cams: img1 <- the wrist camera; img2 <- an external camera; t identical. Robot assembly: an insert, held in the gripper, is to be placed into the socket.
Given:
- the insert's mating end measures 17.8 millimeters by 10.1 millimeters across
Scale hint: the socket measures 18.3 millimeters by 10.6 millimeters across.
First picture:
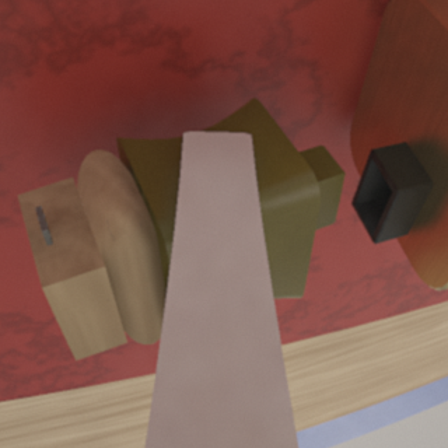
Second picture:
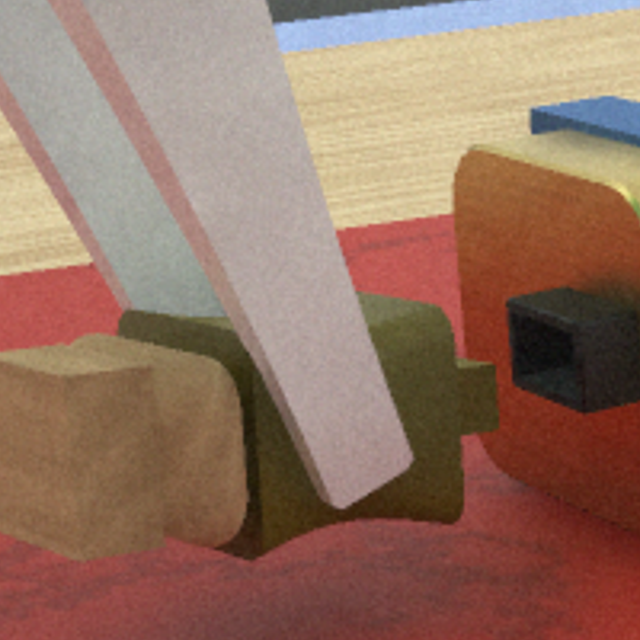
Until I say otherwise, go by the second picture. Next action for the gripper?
Swing the insert's back end 4 degrees toward the bottom of the picture and 3 degrees away from the viewer, pivoting on its tip. Roll it 5 degrees clockwise, as seen from its back end. Shift the insert 3 mm toward the top of the picture and 5 mm toward the viewer. Then guide it straight in.
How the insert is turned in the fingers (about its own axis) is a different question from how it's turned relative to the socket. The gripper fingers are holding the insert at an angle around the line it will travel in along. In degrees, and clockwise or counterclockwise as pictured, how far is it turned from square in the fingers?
4 degrees, counterclockwise
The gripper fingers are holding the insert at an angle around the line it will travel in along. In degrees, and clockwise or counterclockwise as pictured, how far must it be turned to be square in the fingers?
4 degrees, clockwise
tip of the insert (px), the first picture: (330, 184)
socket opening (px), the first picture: (372, 198)
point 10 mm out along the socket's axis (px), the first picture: (337, 207)
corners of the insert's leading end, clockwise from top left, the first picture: (324, 146), (345, 173), (335, 221), (316, 194)
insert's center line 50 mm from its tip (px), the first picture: (130, 252)
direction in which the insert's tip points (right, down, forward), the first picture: [0.92, -0.31, 0.23]
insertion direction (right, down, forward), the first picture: [0.95, -0.23, 0.22]
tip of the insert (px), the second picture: (468, 390)
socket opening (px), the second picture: (544, 355)
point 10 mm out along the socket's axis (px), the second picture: (486, 368)
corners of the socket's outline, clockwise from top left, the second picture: (511, 311), (572, 333), (577, 401), (516, 377)
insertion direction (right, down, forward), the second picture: [0.79, -0.20, 0.58]
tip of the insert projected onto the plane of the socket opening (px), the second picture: (531, 376)
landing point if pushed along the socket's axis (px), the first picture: (369, 175)
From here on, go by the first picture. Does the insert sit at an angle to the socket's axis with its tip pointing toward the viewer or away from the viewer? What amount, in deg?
away, 1 degree
